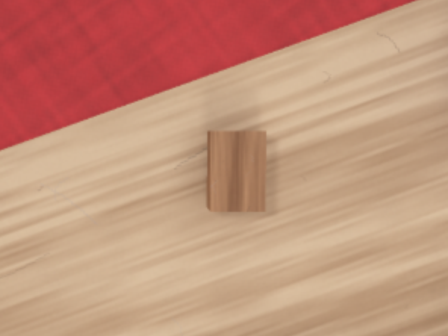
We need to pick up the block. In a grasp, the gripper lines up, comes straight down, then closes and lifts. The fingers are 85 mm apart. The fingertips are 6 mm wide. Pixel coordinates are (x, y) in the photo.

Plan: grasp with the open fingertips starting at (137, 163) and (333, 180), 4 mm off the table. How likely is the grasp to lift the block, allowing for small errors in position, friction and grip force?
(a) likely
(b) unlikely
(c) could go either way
a
